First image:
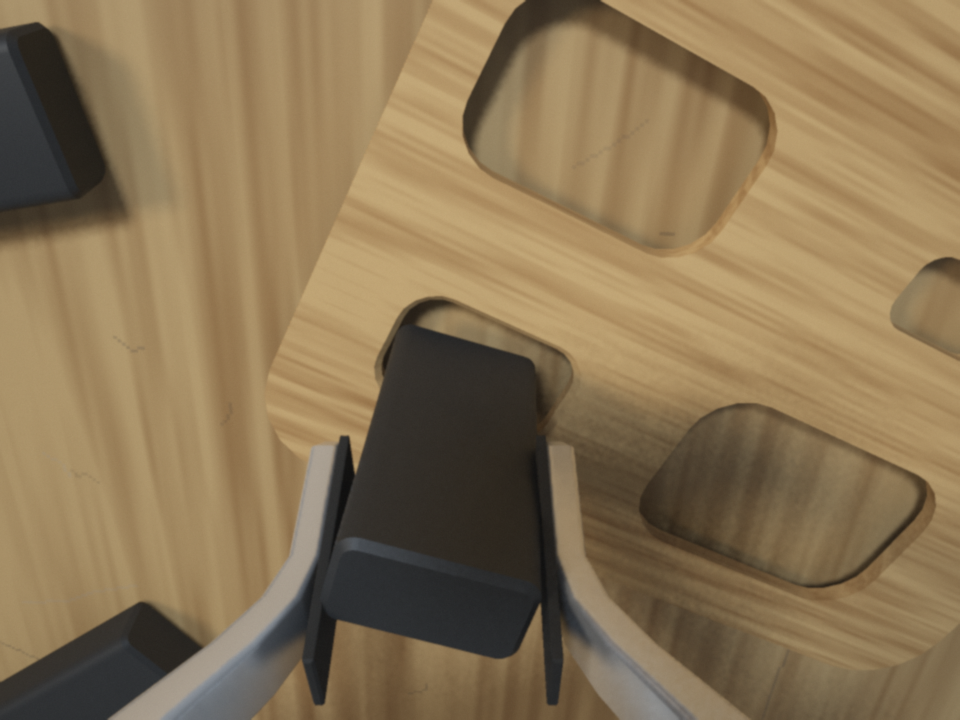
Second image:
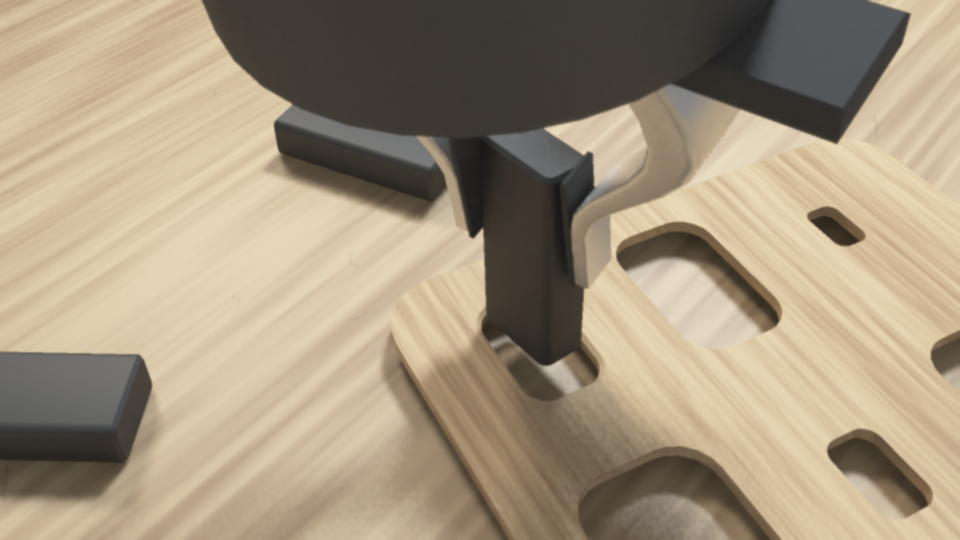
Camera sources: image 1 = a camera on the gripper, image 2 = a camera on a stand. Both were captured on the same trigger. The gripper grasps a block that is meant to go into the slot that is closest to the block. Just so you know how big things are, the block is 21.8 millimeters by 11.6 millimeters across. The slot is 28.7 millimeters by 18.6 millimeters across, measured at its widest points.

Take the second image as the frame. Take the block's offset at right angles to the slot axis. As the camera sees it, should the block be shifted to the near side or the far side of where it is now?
the near side
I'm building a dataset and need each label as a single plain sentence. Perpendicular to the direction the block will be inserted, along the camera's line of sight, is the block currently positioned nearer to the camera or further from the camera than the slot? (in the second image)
It is positioned further from the camera.
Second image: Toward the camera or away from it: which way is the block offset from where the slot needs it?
Away
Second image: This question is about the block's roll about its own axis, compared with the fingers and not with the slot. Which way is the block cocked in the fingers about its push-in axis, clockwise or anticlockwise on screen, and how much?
clockwise, 17°
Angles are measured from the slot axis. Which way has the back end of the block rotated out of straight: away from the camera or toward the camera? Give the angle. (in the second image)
Away from the camera, 3°
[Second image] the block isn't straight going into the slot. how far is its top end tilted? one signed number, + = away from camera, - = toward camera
+3°
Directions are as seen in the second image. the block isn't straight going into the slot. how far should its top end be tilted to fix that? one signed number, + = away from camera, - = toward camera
-3°
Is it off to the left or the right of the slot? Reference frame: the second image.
left
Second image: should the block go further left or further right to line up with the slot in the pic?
further right
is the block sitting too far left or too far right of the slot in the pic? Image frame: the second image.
too far left
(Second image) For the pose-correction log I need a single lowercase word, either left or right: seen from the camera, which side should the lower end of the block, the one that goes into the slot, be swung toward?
left
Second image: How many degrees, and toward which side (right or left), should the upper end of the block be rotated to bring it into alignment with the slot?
2° to the right
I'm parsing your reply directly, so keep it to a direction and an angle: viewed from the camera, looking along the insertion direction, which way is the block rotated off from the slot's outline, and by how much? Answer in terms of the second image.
counterclockwise 10°
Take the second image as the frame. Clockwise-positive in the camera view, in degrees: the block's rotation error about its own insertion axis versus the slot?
-10°
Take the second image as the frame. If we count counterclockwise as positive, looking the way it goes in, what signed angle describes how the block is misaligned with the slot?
10°
